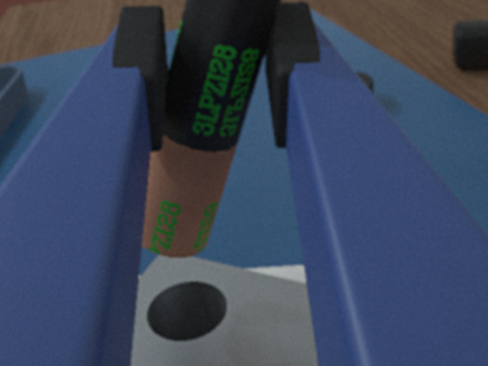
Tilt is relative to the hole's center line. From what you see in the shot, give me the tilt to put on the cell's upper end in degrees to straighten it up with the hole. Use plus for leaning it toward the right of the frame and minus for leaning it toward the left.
-21°
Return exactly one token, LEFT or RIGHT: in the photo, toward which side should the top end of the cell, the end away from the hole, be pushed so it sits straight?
LEFT
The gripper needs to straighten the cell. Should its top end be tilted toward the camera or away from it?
away
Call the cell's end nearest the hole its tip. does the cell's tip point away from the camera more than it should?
yes
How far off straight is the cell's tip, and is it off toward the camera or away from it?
4°, away from the camera
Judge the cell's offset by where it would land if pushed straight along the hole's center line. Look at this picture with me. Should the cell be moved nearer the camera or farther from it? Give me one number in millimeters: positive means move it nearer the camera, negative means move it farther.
+4 mm
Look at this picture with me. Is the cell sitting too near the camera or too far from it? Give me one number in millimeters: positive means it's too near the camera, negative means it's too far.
-4 mm
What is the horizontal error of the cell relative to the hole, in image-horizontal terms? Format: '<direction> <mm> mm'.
left 1 mm
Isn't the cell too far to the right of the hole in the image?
No
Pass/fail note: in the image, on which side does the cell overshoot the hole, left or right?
Left
